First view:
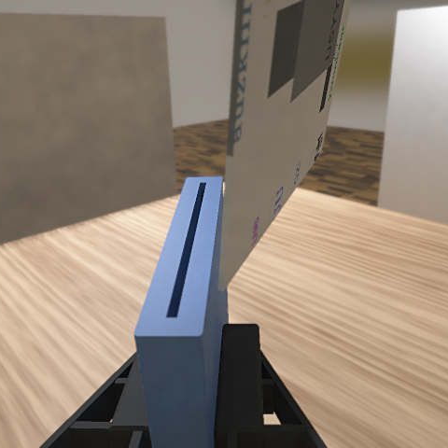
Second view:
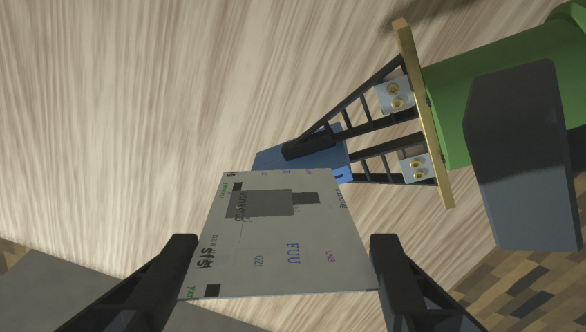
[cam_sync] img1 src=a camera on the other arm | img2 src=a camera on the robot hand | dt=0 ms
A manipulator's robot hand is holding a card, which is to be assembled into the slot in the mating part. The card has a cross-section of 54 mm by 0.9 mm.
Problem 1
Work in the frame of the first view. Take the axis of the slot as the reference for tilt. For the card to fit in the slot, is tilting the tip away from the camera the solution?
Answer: No
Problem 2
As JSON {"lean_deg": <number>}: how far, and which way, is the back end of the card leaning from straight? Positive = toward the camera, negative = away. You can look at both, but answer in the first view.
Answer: {"lean_deg": 10}
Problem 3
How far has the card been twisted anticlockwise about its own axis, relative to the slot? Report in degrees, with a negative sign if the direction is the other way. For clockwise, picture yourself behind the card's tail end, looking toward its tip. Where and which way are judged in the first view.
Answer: -23
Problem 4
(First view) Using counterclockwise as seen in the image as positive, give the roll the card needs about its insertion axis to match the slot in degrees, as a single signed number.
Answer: 23
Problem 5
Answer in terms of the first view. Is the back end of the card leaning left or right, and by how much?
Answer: Right, 5°
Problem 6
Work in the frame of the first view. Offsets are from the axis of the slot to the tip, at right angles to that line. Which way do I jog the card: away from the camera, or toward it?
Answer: toward
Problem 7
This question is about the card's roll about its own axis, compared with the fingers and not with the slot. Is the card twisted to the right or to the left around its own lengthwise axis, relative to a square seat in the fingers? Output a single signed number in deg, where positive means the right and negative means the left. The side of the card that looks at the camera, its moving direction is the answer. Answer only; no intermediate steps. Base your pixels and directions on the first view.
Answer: -1
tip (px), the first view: [281, 206]
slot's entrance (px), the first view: [191, 231]
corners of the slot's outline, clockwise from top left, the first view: [199, 183], [206, 183], [177, 314], [166, 314]
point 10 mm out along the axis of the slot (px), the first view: [188, 184]
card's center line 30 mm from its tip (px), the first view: [306, 45]
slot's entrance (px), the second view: [295, 191]
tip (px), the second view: [277, 170]
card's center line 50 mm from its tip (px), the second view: [279, 222]
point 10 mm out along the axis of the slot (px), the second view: [294, 202]
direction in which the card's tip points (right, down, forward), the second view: [-0.05, -0.37, 0.93]
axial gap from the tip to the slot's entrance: 4.4 mm
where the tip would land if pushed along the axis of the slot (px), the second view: [278, 166]
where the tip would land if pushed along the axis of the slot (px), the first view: [280, 226]
